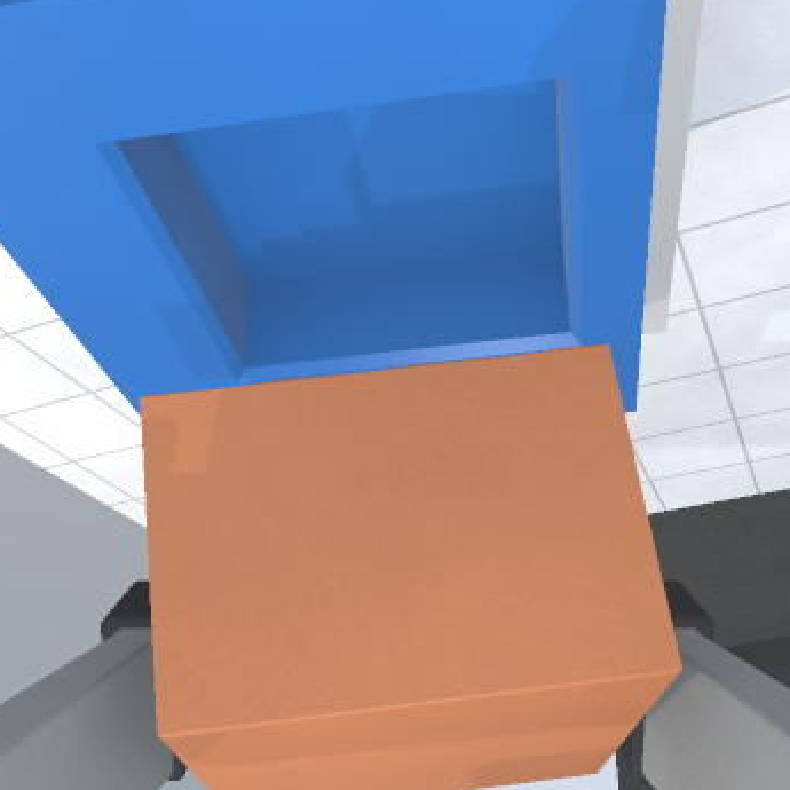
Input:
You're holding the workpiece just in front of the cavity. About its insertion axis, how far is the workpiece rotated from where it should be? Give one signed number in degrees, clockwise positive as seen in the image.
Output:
+9°
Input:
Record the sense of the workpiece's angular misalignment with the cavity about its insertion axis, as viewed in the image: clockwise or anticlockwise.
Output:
clockwise
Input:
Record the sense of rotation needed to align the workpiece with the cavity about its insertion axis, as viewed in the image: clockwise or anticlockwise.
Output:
anticlockwise
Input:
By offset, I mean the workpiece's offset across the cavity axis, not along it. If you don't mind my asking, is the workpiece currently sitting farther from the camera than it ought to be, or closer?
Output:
closer
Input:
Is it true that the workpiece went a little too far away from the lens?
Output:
No
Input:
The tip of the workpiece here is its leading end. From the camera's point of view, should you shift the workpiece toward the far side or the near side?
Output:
The far side
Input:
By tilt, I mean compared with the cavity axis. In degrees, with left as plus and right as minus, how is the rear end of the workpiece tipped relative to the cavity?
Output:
-6°
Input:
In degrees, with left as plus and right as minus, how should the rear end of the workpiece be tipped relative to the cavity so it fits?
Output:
+6°
